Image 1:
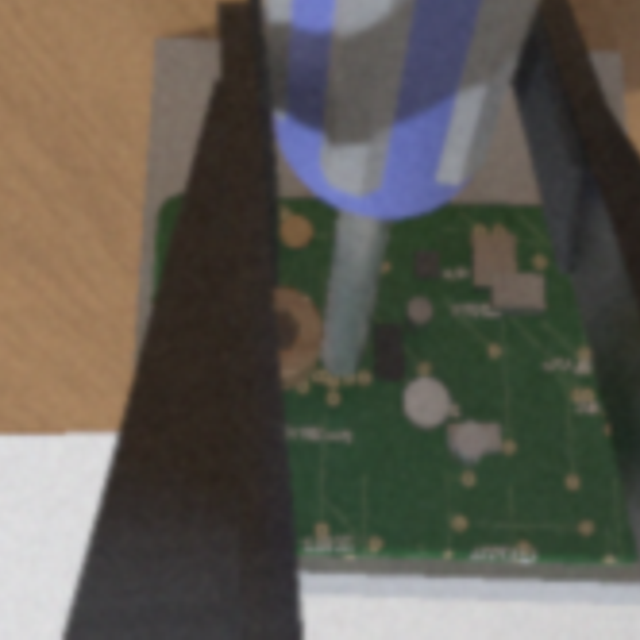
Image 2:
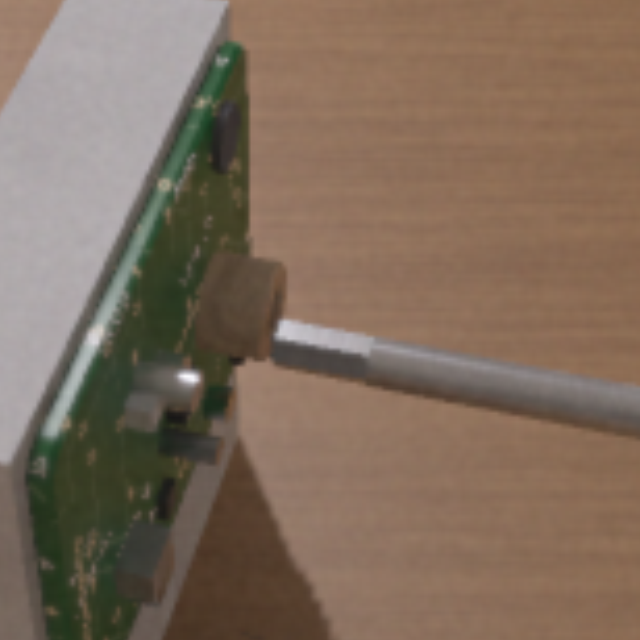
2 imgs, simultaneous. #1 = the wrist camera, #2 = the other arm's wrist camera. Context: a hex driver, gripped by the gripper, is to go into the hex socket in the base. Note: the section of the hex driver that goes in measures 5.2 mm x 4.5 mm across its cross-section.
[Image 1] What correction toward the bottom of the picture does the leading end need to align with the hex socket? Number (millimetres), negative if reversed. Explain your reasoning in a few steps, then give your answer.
Leading end at (341, 357), hex socket at (279, 329)
Gap along the axis ≈ 2.2 mm
Pushed straight in, it lands at (340, 361)
Its miss has a component of 31.8 px toward the bottom of the picture
Scale that way ≈ 8.26 px/mm
Offset = 31.8 / 8.26 = 3.8 mm
=> -3.8
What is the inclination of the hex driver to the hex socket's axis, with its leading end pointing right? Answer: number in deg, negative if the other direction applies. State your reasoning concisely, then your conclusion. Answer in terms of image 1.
Leading end at (341, 357)
50 mm back along its center line: (363, 224)
If it were straight, that would be at (366, 227)
The difference has a component of 2.0 px left
At about 9.98 px/mm, that's 2.0 / 9.98 = 0.2 mm
Its back end leans asin(0.2 / 50) = 0° that way
=> 0
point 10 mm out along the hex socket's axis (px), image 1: (280, 307)
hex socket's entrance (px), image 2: (275, 312)
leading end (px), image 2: (275, 342)
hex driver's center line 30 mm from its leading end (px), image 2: (568, 399)
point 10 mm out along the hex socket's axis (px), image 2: (366, 329)
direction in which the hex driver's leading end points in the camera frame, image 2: [-0.95, -0.18, 0.25]
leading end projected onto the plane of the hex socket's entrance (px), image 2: (255, 339)
